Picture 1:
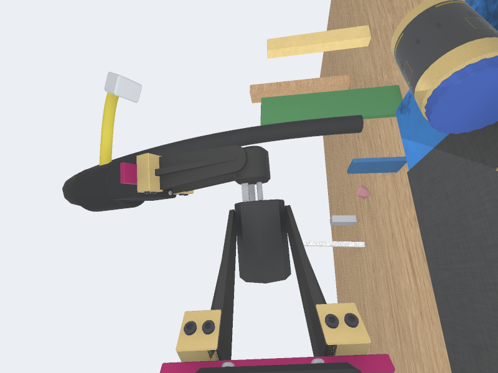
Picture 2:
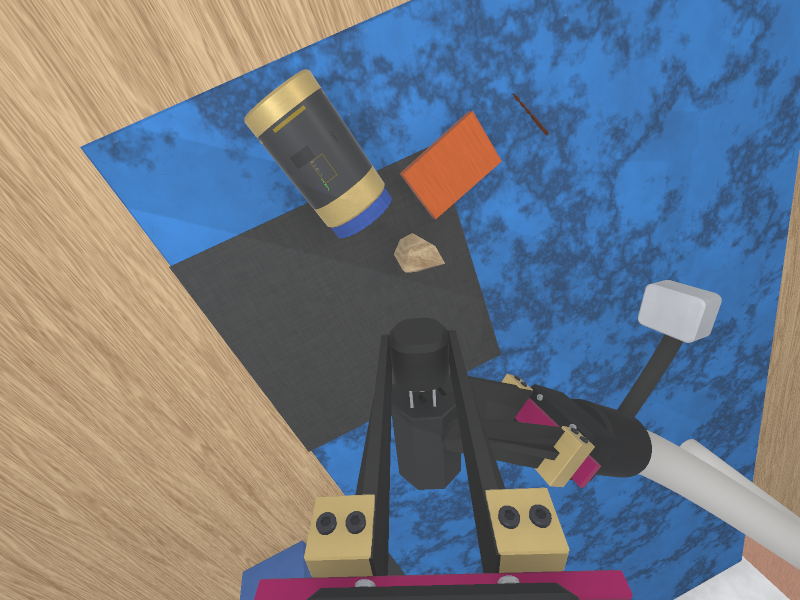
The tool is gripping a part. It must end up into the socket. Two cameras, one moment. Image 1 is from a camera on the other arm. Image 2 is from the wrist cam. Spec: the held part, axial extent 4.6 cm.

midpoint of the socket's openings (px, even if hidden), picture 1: (260, 201)
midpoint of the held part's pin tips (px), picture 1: (254, 200)
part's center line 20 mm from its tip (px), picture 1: (252, 178)
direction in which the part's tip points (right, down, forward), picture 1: [0.08, 0.99, -0.11]
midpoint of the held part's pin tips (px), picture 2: (422, 397)
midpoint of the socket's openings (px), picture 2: (427, 389)
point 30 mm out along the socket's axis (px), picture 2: (425, 348)
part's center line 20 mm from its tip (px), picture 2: (420, 370)
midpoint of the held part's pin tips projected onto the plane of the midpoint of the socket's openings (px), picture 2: (422, 398)
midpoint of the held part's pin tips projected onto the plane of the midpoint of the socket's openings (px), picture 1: (254, 202)

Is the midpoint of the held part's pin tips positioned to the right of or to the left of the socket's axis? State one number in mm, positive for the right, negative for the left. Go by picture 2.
-3

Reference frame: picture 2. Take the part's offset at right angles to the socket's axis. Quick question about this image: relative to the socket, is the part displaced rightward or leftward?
It's displaced leftward.

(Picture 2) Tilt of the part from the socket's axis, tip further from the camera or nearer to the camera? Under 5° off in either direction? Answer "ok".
ok

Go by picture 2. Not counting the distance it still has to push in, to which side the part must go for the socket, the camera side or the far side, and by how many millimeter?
To the far side, 7 mm.

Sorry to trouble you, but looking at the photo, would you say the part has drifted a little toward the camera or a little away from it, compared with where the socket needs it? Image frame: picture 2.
toward

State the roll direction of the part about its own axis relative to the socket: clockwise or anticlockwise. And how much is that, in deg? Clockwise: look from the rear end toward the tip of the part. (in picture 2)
23° clockwise

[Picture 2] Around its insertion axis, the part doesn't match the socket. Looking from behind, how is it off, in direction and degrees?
Clockwise by 23°
